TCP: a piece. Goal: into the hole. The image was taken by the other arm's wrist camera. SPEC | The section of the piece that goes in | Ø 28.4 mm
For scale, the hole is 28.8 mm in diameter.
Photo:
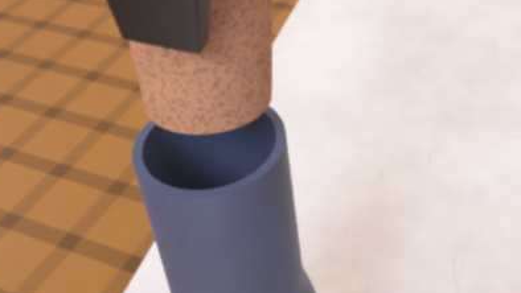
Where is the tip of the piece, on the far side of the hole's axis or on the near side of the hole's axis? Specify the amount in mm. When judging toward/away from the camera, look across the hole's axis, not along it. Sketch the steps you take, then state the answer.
Tip at (209, 98), hole at (209, 141)
Gap along the axis ≈ 12.2 mm
Pushed straight in, it lands at (217, 142)
Its miss has a component of 3.0 px to the near side
Scale that way ≈ 3.06 px/mm
Offset = 3.0 / 3.06 = 1.0 mm
=> near side, 1.0 mm
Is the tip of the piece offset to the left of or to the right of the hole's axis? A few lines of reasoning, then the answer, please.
Tip at (209, 98), hole at (209, 141)
Gap along the axis ≈ 12.2 mm
Pushed straight in, it lands at (217, 142)
Its miss has a component of 7.9 px right
Scale that way ≈ 4.74 px/mm
Offset = 7.9 / 4.74 = 1.7 mm
=> right
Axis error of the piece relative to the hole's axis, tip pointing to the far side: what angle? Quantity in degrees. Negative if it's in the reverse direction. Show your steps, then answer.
If it were straight, the piece would be seen about 53° from end-on
It's seen about 58° from end-on
Its back end leans 58 - 53 = 5° to the far side, so its tip points to the near side
=> -5
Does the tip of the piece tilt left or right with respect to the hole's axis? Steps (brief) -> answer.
Tip at (209, 98)
10 mm back along its center line: (204, 55)
If it were straight, that would be at (201, 58)
The difference has a component of 3.4 px right
At about 5.15 px/mm, that's 3.4 / 5.15 = 0.7 mm
Its back end leans asin(0.7 / 10) = 4° that way, so its tip points left
=> left
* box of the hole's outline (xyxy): [142, 99, 276, 189]
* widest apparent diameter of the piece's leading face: 127 px
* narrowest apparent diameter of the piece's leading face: 66 px
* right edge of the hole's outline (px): (274, 127)
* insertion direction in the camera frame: [0.06, 0.81, 0.58]
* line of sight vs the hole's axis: 49°
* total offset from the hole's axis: 1.9 mm
